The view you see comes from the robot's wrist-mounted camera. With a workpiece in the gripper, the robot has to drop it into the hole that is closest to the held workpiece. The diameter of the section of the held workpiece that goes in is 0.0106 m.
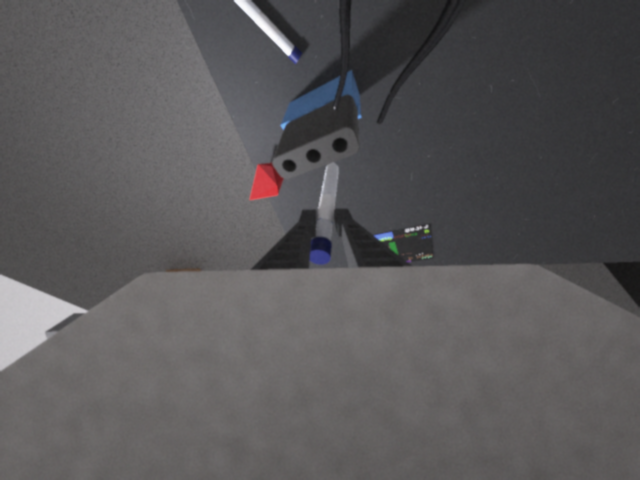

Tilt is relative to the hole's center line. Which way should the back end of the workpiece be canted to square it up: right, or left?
It should be canted right.

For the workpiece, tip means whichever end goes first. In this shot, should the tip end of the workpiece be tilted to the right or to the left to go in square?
It should be tilted to the left.

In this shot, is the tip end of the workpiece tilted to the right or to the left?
It's tilted to the right.

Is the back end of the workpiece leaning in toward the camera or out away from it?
toward

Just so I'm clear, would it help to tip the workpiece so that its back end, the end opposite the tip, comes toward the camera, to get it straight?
No

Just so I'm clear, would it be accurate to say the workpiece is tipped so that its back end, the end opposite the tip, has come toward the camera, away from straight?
Yes

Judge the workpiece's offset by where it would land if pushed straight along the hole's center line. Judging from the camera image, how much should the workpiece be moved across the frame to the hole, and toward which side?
4.9 mm toward the right

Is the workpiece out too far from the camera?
Yes

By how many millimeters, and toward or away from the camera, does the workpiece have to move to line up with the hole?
6.9 mm toward the camera.
